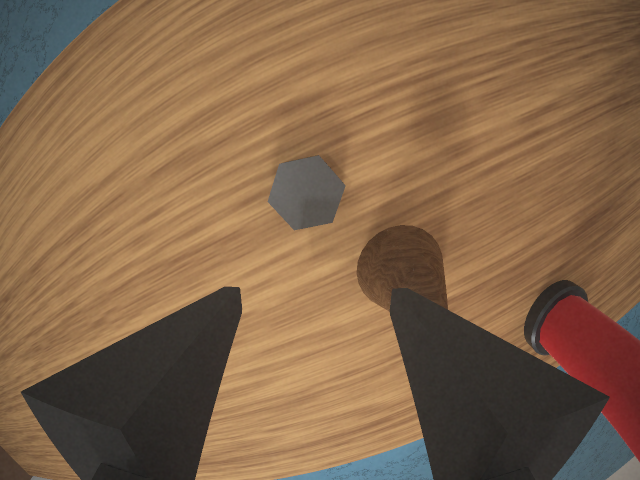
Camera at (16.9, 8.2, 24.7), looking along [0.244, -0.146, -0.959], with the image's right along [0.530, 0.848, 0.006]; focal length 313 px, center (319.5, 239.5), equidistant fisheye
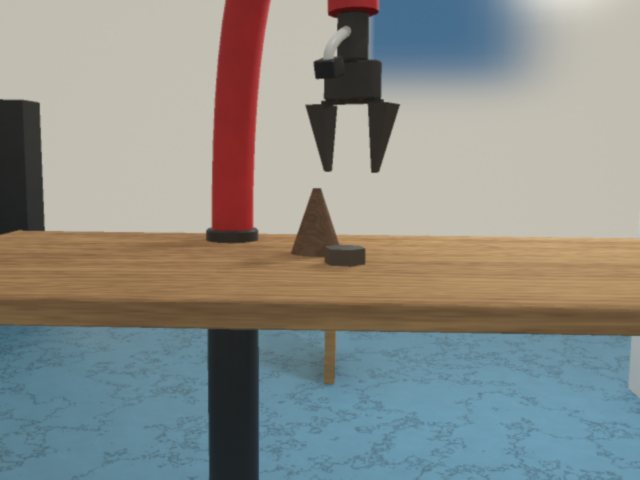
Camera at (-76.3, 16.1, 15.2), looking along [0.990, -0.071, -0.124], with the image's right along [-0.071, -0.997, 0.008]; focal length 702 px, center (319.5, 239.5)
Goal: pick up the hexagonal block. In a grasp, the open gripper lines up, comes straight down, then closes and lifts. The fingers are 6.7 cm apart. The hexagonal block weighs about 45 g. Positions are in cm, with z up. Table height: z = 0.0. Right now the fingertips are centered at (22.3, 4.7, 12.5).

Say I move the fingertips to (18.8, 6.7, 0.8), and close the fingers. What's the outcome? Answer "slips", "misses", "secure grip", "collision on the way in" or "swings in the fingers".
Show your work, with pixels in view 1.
Open fingertips: (271, 181) and (358, 181)
Their height above the table: 0.8 cm
Way in: clear.
The fingers overlap it by 1.4 cm from their tips.
Width at the pads: 5.4 cm
Once gripped, the pads press on it about 10° from head-on.
Weight: about 45 g
Center of mass: (306, 191), 0.8 cm horizontally from the middle of where it's gripped
The pads can hold that.
Answer: secure grip
